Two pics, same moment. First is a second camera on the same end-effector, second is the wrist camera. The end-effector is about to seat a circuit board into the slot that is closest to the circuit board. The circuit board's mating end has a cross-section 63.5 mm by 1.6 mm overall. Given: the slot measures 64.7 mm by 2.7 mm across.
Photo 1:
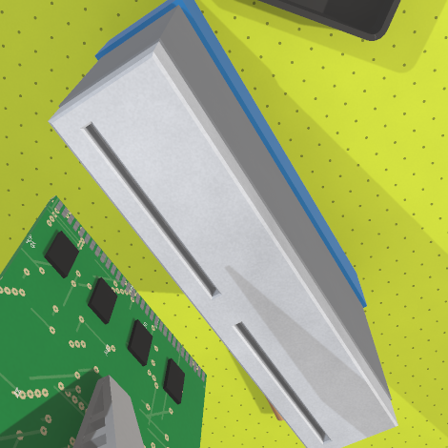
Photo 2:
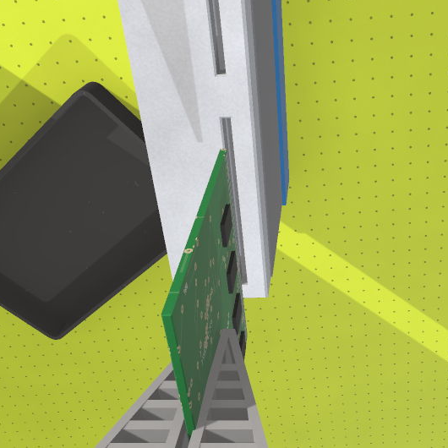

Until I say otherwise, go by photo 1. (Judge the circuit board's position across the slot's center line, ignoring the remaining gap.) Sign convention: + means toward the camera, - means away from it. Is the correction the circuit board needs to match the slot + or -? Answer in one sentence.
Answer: The correction is +.
